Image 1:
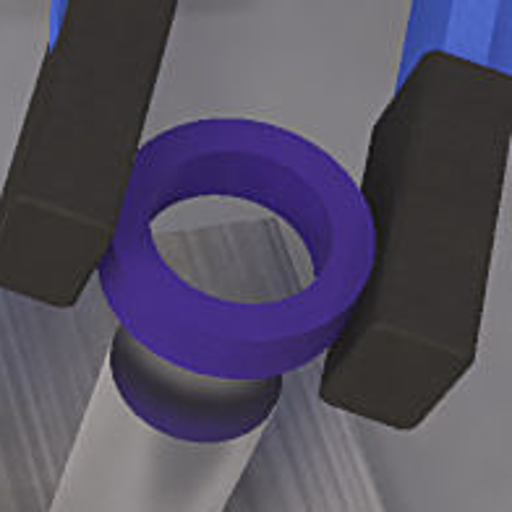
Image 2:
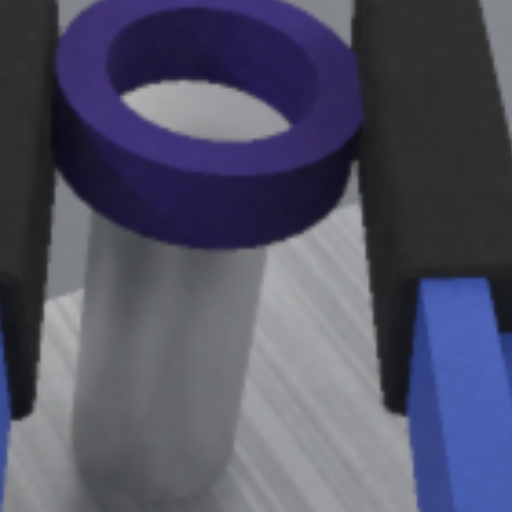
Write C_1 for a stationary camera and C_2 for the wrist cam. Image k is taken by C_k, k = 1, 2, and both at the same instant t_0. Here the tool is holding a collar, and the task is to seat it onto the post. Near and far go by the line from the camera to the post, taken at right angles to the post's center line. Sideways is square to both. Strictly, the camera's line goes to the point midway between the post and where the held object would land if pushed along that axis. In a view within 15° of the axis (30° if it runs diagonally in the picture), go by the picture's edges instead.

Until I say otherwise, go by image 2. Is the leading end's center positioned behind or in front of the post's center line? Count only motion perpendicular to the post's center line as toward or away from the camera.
In front
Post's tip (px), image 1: (196, 366)
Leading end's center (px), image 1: (225, 268)
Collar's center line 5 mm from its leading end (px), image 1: (235, 242)
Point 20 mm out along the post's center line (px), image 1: (241, 262)
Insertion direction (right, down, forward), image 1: [-0.02, 0.51, 0.86]
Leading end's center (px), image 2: (200, 146)
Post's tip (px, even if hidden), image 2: (195, 117)
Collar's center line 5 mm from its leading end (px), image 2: (208, 99)
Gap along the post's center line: 4.4 mm
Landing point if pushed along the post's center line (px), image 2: (194, 185)
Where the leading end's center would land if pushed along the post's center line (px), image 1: (215, 291)

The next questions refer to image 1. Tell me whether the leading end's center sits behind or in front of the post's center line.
Behind

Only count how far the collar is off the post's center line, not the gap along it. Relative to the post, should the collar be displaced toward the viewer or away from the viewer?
Toward the viewer
